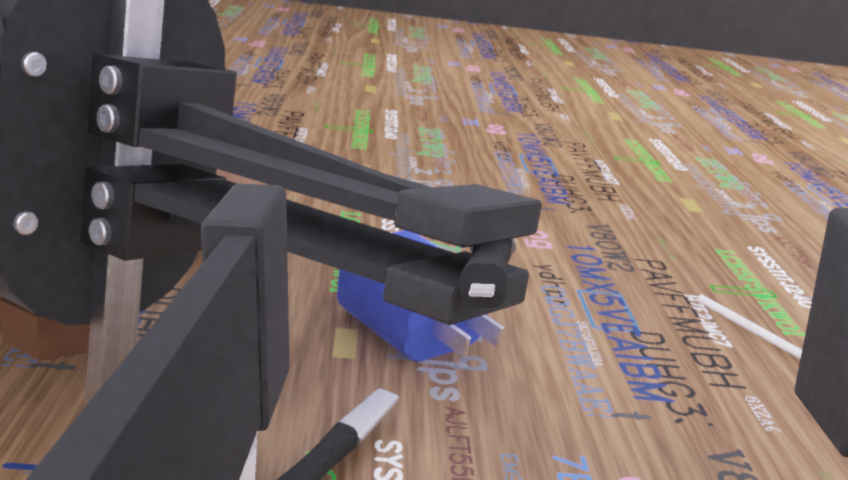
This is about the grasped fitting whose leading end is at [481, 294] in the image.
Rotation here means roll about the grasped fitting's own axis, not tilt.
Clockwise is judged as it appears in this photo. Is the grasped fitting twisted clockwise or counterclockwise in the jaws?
Counterclockwise

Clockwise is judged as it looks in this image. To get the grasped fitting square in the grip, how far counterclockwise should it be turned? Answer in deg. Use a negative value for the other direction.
-8.5
